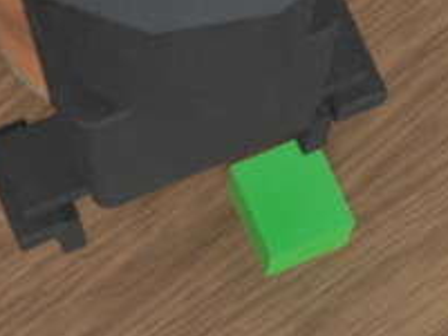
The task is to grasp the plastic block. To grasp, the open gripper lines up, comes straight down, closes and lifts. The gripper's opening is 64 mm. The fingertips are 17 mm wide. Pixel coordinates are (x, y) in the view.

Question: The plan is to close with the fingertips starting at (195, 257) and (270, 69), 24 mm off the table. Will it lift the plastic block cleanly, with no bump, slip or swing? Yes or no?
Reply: No
